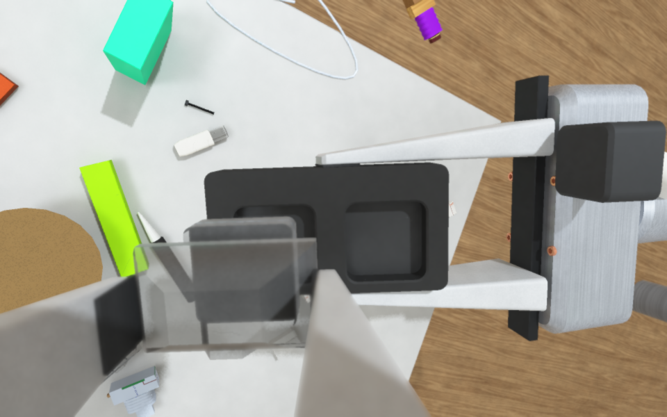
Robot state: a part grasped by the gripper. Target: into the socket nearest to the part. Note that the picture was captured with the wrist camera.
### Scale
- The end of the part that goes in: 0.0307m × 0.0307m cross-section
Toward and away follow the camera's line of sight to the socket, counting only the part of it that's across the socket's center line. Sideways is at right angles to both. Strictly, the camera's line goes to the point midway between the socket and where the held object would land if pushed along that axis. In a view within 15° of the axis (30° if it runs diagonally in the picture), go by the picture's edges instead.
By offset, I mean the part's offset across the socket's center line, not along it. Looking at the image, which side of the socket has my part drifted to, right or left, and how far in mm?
Left, 4.4 mm
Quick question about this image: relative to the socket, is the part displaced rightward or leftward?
It's displaced leftward.
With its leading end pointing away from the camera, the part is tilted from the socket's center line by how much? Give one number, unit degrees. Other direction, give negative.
0
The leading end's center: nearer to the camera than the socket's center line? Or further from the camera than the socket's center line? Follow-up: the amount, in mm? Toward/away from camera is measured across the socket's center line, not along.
4.5 mm nearer
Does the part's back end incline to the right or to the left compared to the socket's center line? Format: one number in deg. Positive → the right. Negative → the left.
0
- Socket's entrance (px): (275, 246)
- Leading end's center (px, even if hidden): (249, 264)
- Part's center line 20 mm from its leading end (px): (235, 286)
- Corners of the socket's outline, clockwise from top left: (232, 208), (313, 205), (317, 283), (237, 286)
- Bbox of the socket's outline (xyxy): [232, 205, 317, 286]
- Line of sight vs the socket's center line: 16 degrees
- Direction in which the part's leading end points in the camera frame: [0.00, -0.15, 0.99]
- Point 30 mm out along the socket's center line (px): (264, 266)
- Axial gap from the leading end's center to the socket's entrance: 49.0 mm
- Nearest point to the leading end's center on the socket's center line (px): (254, 283)
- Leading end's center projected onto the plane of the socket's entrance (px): (271, 232)
